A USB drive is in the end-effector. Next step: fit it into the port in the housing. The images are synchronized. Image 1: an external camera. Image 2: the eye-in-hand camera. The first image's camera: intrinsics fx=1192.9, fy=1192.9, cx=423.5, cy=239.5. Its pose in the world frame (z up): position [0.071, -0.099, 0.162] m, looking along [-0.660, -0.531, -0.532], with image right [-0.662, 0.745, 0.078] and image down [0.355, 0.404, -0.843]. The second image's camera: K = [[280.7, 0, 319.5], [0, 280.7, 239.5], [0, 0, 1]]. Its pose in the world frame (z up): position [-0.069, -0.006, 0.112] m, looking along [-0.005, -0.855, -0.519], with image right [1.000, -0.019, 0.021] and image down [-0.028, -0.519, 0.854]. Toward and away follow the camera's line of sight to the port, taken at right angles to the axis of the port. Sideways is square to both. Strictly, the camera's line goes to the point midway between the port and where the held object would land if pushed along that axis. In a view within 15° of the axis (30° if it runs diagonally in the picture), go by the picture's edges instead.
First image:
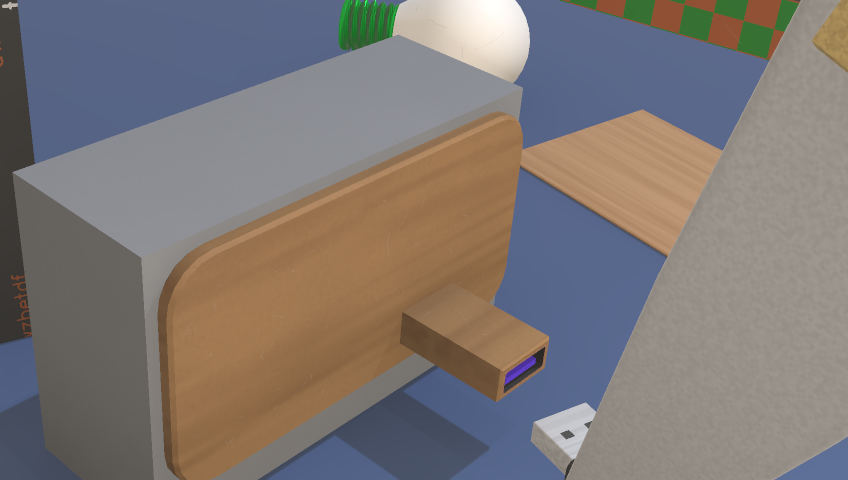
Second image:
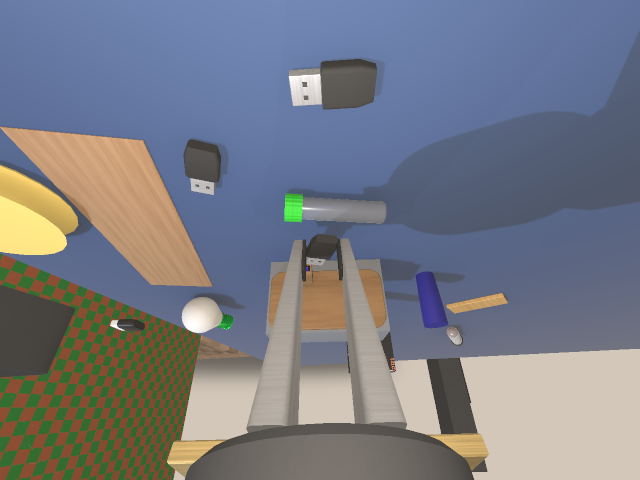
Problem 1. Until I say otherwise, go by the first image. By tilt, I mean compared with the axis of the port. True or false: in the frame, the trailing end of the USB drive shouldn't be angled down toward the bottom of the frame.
True
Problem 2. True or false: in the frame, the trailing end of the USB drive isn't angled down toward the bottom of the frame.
False
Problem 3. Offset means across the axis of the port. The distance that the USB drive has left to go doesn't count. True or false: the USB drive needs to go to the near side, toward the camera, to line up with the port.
False
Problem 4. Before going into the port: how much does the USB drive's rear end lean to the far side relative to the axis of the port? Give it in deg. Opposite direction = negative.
-13
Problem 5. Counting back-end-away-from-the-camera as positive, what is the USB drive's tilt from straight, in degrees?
-13 degrees
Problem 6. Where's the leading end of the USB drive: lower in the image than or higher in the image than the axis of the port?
Lower
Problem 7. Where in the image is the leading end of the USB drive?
(557, 420)
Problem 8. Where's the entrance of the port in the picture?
(524, 369)
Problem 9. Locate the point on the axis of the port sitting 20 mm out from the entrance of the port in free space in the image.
(610, 420)
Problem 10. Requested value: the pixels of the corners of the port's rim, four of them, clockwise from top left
(505, 373), (545, 345), (542, 366), (502, 394)
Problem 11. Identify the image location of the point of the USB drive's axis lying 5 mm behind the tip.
(575, 437)
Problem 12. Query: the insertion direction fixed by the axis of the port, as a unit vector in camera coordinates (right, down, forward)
[-0.75, -0.40, 0.53]
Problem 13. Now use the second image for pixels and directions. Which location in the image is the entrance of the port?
(301, 268)
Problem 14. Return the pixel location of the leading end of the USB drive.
(313, 261)
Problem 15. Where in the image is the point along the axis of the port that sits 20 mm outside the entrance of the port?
(299, 255)
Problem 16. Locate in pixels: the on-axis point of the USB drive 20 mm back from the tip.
(321, 248)
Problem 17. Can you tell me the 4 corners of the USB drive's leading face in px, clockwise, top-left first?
(305, 258), (322, 259), (322, 265), (305, 264)
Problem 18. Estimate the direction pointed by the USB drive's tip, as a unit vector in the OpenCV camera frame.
[-0.26, 0.50, 0.83]
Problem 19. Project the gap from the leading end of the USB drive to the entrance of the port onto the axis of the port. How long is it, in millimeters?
15 mm
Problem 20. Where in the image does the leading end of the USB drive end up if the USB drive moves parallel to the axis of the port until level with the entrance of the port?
(314, 270)
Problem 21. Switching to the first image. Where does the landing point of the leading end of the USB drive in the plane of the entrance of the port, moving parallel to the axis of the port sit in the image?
(494, 382)
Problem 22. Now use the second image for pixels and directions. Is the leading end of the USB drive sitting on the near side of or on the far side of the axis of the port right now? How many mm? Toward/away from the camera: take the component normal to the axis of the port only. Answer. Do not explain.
3 mm to the near side
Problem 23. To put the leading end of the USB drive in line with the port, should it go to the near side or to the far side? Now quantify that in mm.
3 mm to the far side
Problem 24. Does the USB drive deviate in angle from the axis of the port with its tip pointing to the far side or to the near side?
Far side
